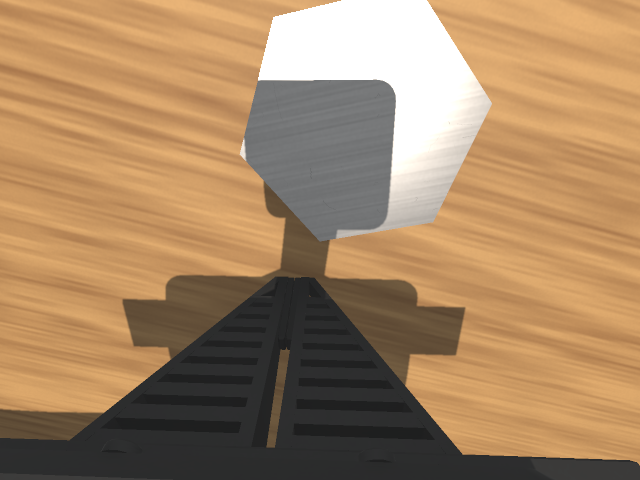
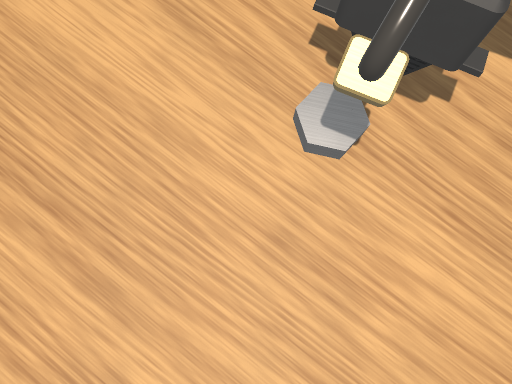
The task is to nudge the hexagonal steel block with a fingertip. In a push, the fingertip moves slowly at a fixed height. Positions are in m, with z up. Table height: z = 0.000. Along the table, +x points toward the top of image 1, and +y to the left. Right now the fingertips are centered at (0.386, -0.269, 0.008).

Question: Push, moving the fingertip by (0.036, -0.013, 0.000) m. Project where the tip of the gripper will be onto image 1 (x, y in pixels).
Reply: (338, 167)

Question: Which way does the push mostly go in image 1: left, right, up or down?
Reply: up

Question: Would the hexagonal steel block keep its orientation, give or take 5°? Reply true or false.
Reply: true
